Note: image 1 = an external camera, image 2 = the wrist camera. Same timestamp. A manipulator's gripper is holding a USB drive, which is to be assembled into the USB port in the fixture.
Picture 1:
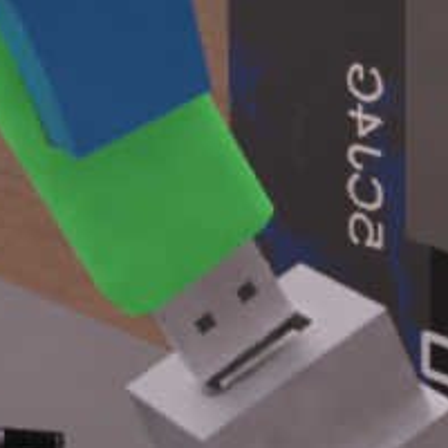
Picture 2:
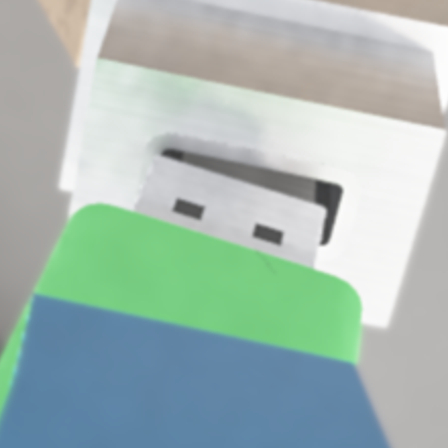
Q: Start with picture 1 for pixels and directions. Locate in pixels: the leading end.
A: (240, 341)
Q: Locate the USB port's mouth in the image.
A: (253, 348)
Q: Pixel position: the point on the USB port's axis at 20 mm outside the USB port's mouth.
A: (178, 190)
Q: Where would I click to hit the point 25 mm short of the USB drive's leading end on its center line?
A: (129, 154)
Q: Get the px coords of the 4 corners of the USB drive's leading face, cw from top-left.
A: (184, 368), (275, 298), (297, 313), (204, 384)
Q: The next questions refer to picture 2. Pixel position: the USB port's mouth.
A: (246, 197)
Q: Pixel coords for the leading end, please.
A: (232, 207)
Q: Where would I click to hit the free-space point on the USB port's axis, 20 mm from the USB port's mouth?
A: (228, 372)
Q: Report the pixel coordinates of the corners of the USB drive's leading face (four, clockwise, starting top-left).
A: (155, 152), (327, 206), (307, 260), (139, 207)
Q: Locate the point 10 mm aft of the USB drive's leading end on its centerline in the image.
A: (208, 286)
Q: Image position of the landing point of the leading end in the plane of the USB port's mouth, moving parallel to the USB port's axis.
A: (233, 195)
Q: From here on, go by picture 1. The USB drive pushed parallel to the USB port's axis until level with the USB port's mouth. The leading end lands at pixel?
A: (246, 353)
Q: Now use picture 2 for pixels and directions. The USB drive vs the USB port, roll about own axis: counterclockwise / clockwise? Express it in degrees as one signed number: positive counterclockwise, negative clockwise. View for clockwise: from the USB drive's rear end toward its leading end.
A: -4
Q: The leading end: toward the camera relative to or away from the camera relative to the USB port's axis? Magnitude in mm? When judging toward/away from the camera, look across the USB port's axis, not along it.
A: Toward, 0.1 mm
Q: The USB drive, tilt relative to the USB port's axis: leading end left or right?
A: Right
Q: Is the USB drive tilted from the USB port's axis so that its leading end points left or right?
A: Right
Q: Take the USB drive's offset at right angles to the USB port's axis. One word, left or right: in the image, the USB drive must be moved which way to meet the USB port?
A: right
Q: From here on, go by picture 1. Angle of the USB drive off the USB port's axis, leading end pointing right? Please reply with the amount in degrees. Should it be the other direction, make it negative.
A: 5
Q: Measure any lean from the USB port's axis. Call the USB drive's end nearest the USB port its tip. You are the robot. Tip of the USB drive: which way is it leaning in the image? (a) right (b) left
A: a
